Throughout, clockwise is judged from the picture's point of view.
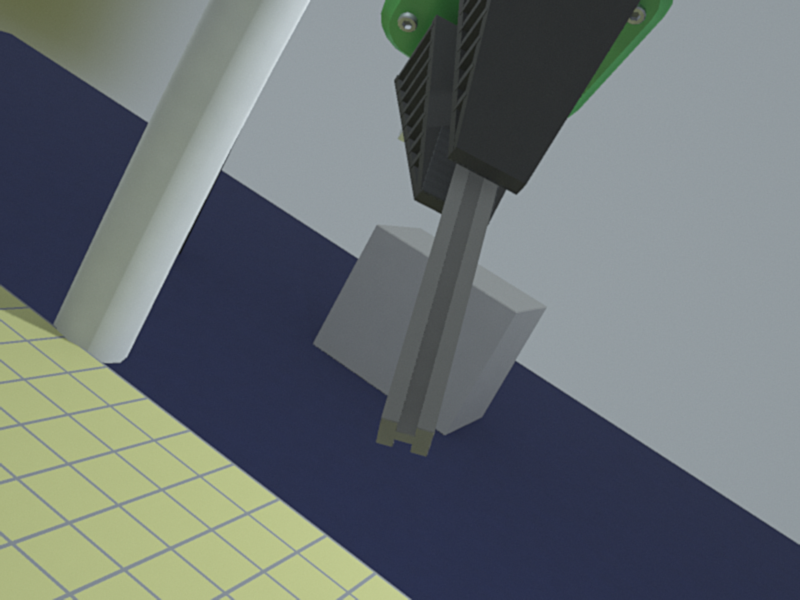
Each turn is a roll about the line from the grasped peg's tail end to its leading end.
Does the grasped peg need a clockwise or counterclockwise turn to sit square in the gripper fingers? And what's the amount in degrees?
18.3 degrees clockwise
